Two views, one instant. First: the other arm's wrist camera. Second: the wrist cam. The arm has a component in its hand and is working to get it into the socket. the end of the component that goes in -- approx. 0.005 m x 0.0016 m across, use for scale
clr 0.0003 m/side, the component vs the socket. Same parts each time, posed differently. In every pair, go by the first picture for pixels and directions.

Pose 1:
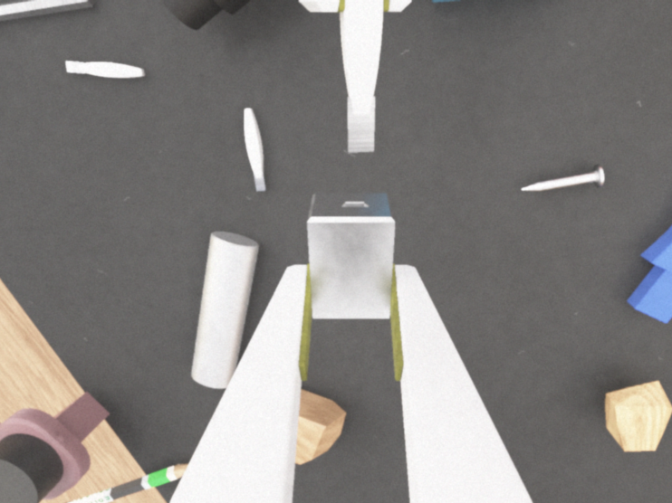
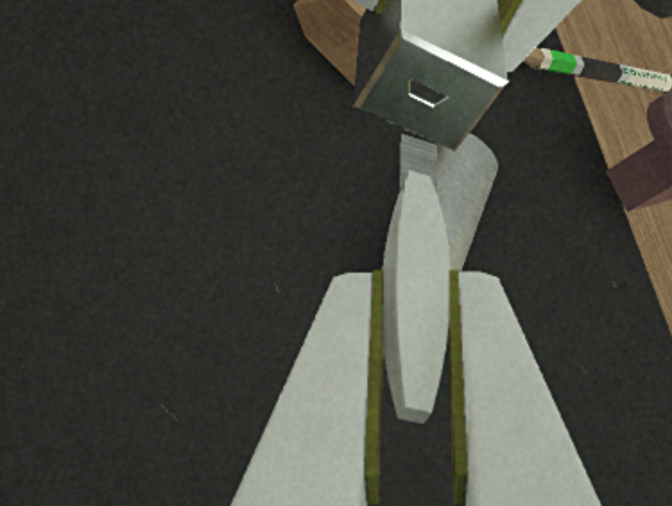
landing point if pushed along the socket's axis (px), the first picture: [359, 203]

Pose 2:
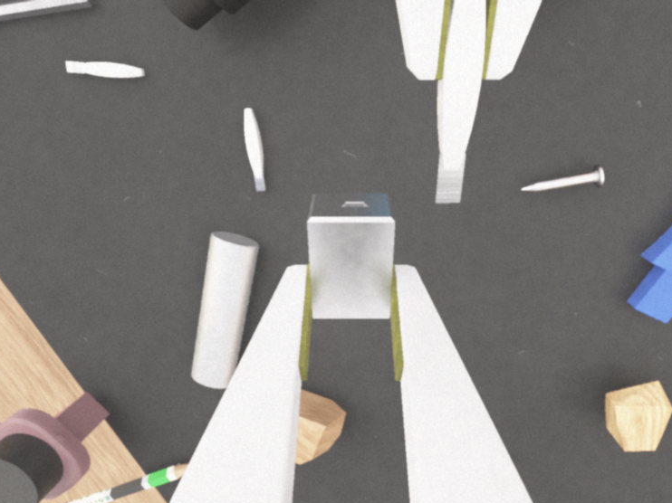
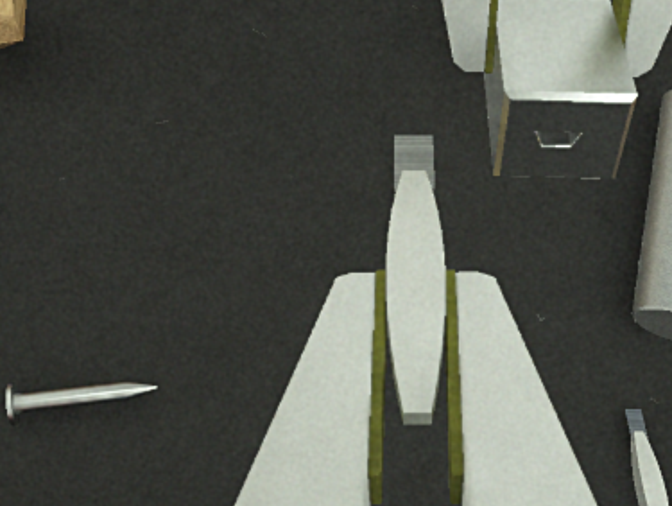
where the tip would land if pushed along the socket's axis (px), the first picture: [446, 204]

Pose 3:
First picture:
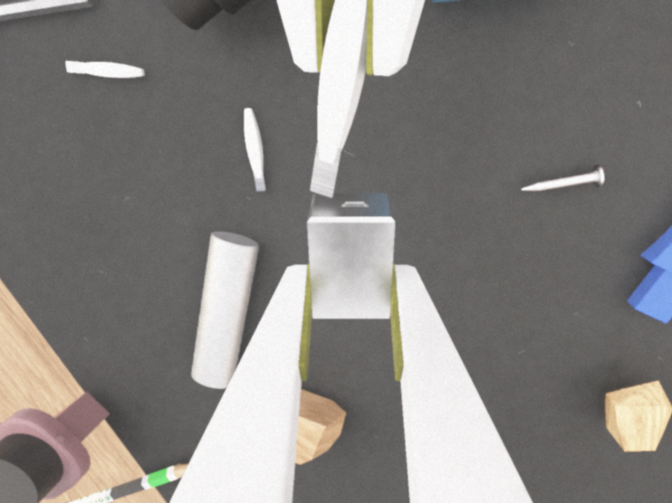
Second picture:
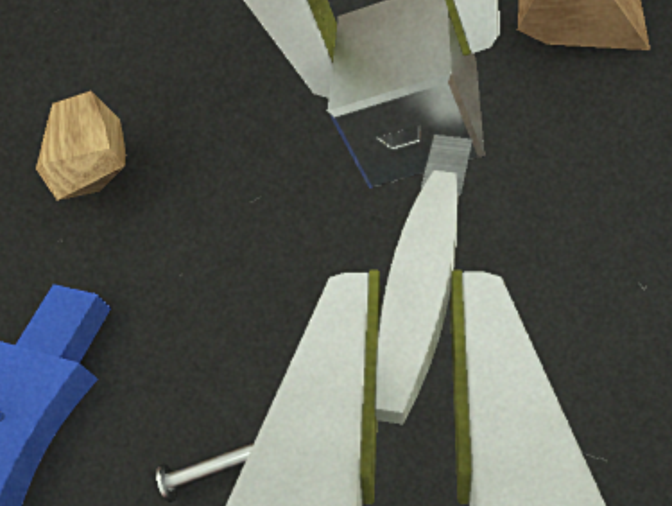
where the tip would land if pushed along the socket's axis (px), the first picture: [323, 202]

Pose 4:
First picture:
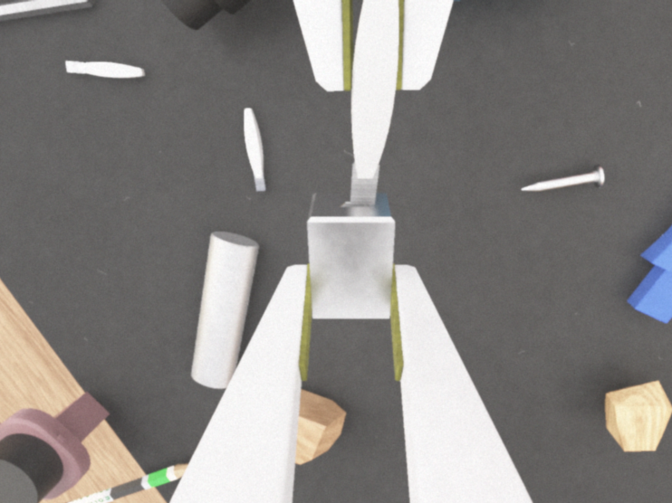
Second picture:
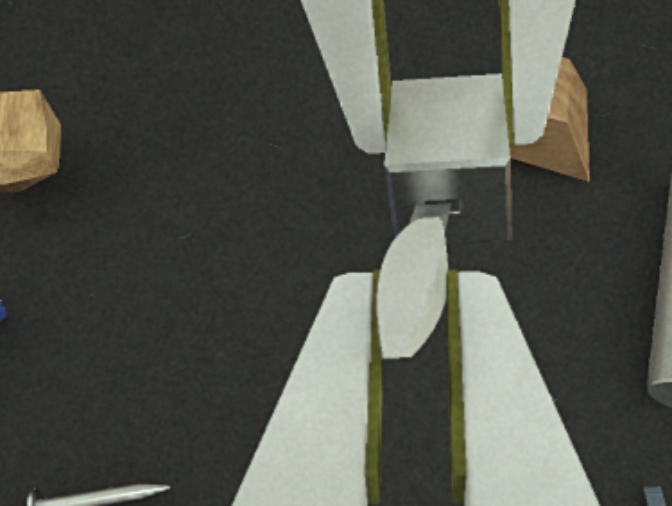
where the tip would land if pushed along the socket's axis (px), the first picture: [362, 204]
